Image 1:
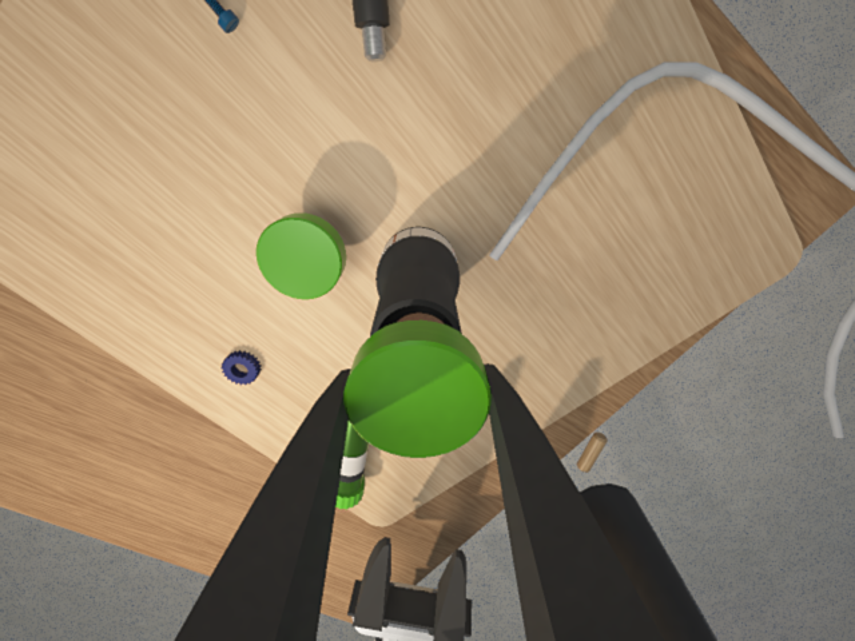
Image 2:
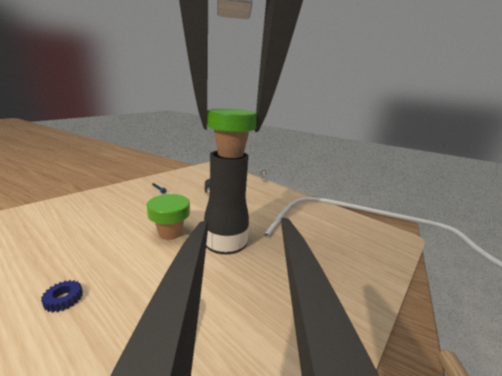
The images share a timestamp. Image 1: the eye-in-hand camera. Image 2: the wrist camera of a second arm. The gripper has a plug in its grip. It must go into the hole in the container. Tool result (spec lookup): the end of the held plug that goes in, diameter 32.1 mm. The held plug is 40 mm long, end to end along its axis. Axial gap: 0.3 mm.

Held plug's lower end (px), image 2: (230, 154)
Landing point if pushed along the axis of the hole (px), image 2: (230, 154)
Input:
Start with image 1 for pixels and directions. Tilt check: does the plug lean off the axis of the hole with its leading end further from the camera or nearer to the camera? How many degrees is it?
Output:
0°
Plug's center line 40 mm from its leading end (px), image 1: (417, 405)
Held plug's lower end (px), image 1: (419, 340)
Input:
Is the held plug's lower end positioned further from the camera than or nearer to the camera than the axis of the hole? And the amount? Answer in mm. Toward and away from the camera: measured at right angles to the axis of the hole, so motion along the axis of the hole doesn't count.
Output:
Nearer, 0.6 mm
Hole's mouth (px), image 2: (229, 154)
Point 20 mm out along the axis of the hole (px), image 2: (230, 133)
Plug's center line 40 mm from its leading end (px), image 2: (232, 111)
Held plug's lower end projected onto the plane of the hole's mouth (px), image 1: (419, 340)
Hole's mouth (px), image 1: (416, 341)
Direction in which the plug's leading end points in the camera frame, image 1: [0.00, -0.44, 0.90]
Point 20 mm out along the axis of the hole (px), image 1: (415, 369)
